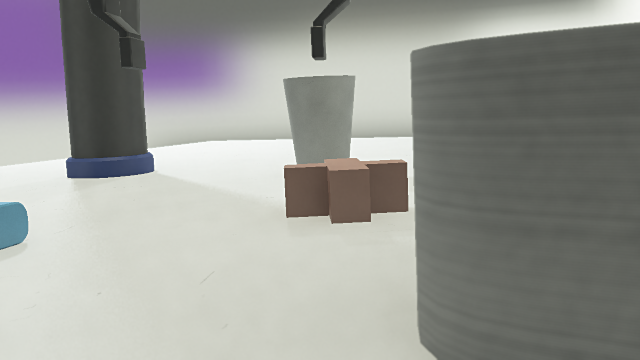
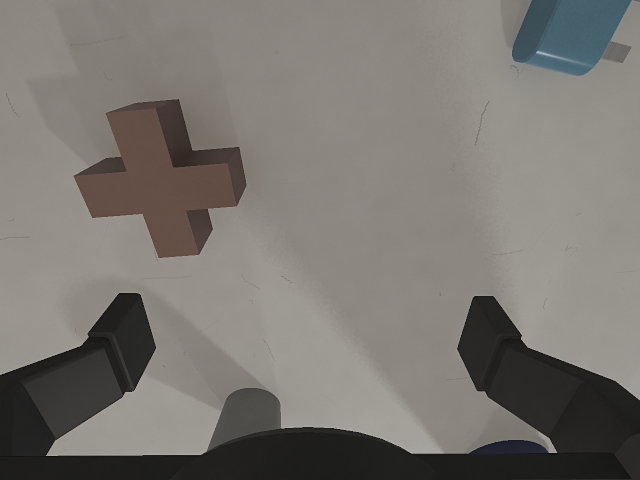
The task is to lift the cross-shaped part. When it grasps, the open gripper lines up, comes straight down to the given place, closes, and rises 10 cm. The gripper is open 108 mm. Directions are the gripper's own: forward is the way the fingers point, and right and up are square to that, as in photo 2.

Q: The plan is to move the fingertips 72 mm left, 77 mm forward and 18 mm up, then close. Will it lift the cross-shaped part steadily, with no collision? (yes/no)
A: yes

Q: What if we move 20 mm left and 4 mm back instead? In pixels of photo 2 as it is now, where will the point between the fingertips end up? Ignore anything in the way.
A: [248, 331]

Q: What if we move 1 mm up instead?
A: [308, 320]

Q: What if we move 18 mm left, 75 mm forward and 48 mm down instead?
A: [279, 295]

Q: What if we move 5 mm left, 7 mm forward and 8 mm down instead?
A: [294, 325]
